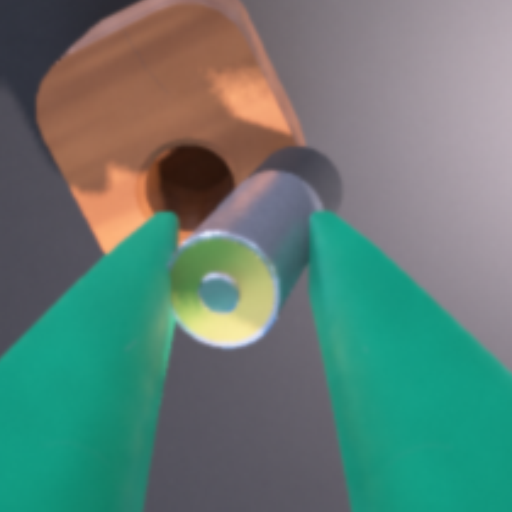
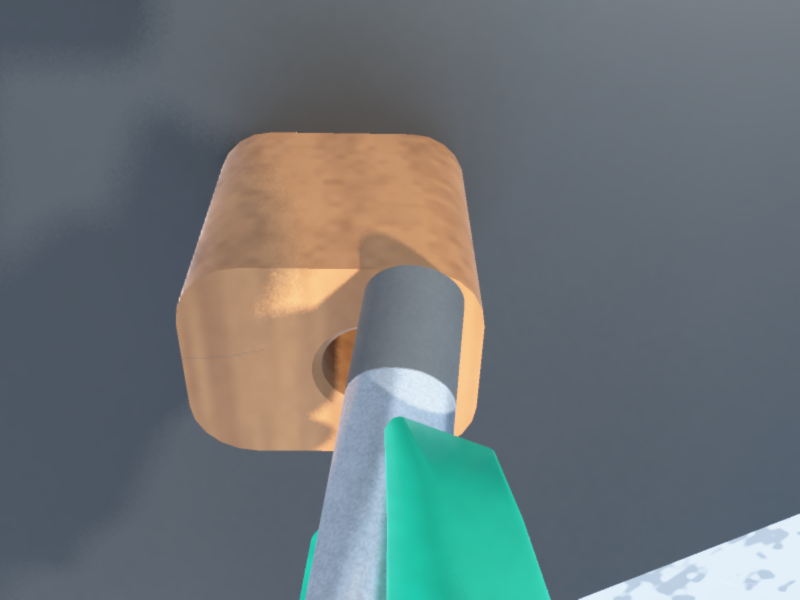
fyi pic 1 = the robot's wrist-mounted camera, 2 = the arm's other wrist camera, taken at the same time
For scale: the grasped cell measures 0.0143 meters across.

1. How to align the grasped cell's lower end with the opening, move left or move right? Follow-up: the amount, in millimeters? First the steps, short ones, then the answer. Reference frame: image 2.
Tip at (414, 298), opening at (369, 371)
Gap along the axis ≈ 3.5 mm
Pushed straight in, it lands at (413, 284)
Its miss has a component of 44.9 px right
Scale that way ≈ 6.66 px/mm
Offset = 44.9 / 6.66 = 6.7 mm
Answer: 6.7 mm left
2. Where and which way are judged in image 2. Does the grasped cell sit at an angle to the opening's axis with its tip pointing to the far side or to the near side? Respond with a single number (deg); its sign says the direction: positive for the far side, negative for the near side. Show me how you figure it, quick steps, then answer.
Tip at (414, 298)
30 mm back along its center line: (388, 484)
If it were straight, that would be at (421, 454)
The difference has a component of 35.5 px to the far side
At about 5.97 px/mm, that's 35.5 / 5.97 = 5.9 mm
Its rear end leans asin(5.9 / 30) = 11° that way, so its tip points to the near side
Answer: -11
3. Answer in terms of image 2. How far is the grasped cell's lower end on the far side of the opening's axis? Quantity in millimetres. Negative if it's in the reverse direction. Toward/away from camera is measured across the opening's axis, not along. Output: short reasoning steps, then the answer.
Image 2: tip at (414, 298), opening at (369, 371)
Image 1: tip at (298, 188), opening at (189, 191)
Let g be the gap along the axis, d the offset away from image 2's camera, and s the offset to the right in image 2
s ≈ 6.7 mm
In image 2 it looks -10.3 mm out along the axis: 0.65 g + 0.76 d - 0.03 s = -10.3
In image 1 it looks 17.2 mm across the axis (right is positive): -0.81 d + 0.59 s = 17.2
Solving: g = 3.6 mm, d = -16.4 mm
Answer: -16.4
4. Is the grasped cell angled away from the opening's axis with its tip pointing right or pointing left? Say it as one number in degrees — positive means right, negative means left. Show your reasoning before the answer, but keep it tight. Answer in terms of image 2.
Tip at (414, 298)
30 mm back along its center line: (388, 484)
If it were straight, that would be at (421, 454)
The difference has a component of 32.2 px left
At about 8.63 px/mm, that's 32.2 / 8.63 = 3.7 mm
Its rear end leans asin(3.7 / 30) = 7° that way, so its tip points right
Answer: 7
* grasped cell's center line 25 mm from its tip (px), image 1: (265, 232)
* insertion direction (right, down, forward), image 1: [0.06, -0.25, 0.97]
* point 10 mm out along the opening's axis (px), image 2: (368, 416)
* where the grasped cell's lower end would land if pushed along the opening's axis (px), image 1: (297, 183)
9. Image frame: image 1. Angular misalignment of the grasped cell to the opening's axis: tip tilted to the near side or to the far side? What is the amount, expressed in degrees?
1° to the far side
